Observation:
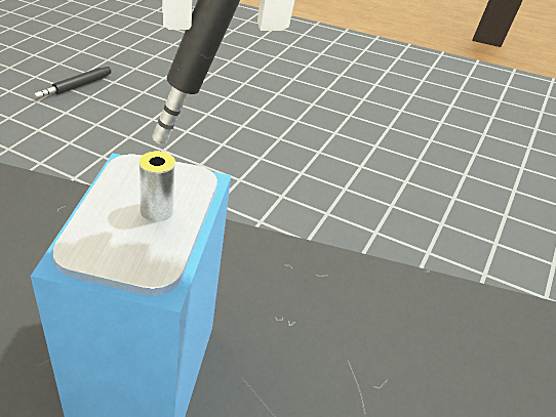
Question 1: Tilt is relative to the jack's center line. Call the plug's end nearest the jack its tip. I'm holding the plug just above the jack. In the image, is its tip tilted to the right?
No
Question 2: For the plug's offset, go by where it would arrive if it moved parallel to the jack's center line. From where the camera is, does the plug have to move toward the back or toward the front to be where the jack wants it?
back
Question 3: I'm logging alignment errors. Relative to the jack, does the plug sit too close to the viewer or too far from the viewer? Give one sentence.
It sits too close to the viewer.
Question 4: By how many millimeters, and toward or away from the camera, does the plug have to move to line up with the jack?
4.7 mm away from the camera.
